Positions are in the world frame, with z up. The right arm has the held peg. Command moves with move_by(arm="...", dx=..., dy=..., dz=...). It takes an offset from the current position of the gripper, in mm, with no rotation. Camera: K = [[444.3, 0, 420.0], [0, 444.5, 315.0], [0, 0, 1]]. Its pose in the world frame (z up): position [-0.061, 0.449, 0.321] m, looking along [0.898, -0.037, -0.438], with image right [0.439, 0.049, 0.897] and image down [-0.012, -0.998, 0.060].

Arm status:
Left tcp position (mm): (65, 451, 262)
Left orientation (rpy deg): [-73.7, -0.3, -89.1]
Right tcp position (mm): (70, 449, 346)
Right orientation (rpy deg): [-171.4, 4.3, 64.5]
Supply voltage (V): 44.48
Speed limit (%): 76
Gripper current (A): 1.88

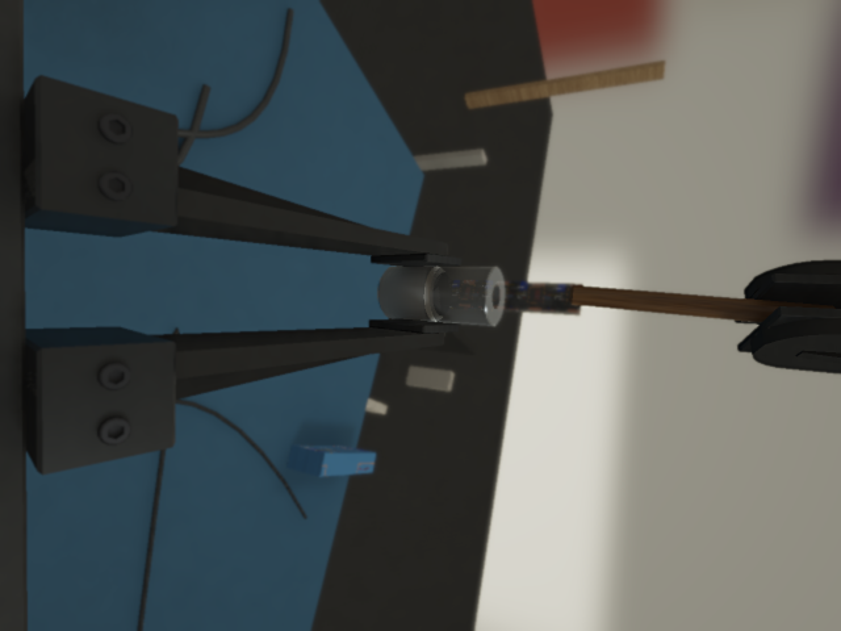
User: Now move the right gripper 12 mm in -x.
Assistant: move_by(arm="right", dx=-12, dy=0, dz=0)
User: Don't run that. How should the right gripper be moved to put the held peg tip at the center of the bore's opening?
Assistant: move_by(arm="right", dx=4, dy=-1, dz=-21)
